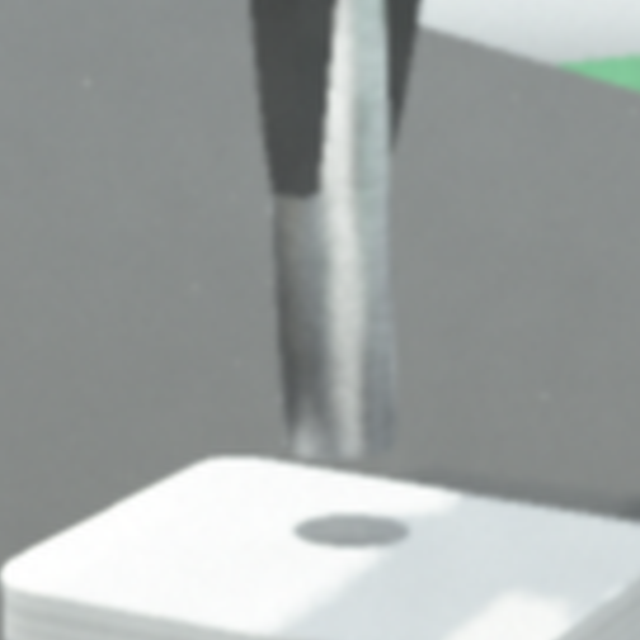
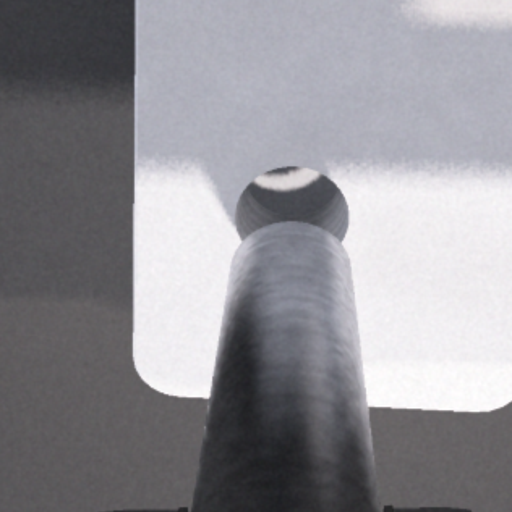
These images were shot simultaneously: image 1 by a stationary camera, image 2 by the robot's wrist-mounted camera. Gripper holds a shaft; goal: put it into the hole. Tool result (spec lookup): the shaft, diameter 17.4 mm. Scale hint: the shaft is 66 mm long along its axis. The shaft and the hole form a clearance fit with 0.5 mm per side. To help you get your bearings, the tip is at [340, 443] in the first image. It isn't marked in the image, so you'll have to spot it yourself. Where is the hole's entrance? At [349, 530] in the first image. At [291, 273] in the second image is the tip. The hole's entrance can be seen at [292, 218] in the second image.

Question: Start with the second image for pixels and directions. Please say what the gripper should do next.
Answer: Tilt the shaft's back end 3 degrees nearer to the camera, pivoting on its tip. Move the shaft 1.7 mm nearer to the camera. Then guide it straight in.
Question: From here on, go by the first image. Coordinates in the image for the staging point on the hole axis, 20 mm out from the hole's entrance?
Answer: [351, 398]
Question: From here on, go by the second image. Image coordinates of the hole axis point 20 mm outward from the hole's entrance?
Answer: [290, 291]
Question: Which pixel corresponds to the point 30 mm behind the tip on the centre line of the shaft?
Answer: [287, 452]
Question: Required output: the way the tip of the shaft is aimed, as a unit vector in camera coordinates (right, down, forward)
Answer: [-0.04, -0.39, 0.92]
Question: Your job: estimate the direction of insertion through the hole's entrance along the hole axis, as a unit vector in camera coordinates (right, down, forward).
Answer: [-0.04, -0.34, 0.94]
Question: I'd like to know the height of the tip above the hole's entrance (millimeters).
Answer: 13.1 mm
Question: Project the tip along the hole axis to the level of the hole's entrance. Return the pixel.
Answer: [292, 228]
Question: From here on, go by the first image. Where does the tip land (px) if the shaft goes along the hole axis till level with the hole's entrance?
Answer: [339, 529]
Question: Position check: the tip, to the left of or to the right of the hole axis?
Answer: left
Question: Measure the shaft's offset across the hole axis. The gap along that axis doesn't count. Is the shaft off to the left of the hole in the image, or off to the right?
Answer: It's off to the left.
